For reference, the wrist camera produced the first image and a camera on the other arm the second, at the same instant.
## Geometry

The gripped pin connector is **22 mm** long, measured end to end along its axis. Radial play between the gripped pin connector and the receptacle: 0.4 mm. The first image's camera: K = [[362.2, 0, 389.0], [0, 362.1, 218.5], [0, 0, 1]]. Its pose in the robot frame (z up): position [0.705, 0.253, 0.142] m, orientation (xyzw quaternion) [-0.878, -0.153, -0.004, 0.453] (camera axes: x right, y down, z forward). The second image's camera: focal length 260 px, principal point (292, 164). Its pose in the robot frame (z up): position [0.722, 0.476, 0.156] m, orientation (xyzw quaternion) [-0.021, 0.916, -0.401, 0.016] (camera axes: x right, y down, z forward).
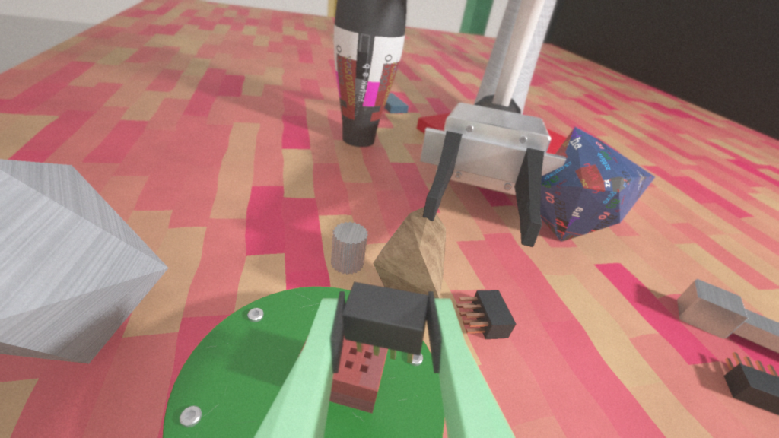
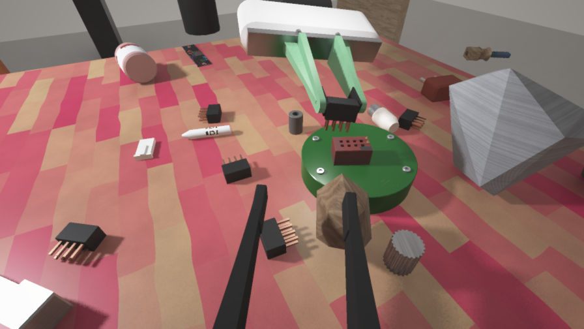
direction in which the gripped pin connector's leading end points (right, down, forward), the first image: [0.00, 0.76, 0.66]
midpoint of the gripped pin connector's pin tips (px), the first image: (386, 347)
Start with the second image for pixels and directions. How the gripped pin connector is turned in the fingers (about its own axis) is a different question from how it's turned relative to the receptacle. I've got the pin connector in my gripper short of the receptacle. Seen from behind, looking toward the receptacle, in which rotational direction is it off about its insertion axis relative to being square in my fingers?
Clockwise
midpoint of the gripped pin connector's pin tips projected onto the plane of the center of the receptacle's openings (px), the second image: (334, 142)
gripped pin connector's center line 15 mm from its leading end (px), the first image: (386, 319)
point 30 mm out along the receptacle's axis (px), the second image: (358, 108)
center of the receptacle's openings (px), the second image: (352, 143)
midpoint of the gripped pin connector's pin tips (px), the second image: (336, 129)
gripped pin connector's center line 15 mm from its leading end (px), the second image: (340, 110)
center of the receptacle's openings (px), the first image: (343, 355)
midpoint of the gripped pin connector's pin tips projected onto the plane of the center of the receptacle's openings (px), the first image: (381, 369)
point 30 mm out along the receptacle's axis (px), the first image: (351, 293)
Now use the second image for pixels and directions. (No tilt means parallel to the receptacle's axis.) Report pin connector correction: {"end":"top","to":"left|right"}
{"end":"top","to":"left"}
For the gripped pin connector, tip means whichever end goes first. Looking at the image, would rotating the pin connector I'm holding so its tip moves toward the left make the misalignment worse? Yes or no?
Yes
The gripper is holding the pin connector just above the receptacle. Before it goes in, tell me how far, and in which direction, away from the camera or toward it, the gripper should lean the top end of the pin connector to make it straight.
8 degrees, toward the camera
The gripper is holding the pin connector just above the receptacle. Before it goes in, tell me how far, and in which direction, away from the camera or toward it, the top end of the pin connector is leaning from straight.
8 degrees, away from the camera
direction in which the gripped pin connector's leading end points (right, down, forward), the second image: [-0.11, 0.80, 0.59]
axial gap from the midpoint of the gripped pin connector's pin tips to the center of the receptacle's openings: 12.2 mm
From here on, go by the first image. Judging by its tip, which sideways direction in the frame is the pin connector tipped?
Right
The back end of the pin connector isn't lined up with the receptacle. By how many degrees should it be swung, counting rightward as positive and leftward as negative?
+8°
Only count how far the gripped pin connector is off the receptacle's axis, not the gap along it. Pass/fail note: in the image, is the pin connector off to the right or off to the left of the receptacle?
Off to the right
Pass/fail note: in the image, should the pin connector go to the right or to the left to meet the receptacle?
To the left
